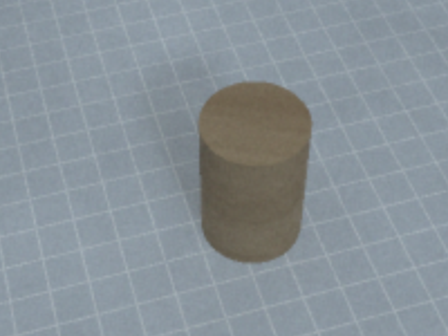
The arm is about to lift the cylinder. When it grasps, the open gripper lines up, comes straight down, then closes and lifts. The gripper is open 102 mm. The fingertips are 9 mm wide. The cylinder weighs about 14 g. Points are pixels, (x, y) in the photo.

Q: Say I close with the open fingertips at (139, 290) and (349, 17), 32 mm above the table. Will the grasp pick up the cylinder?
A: Yes.
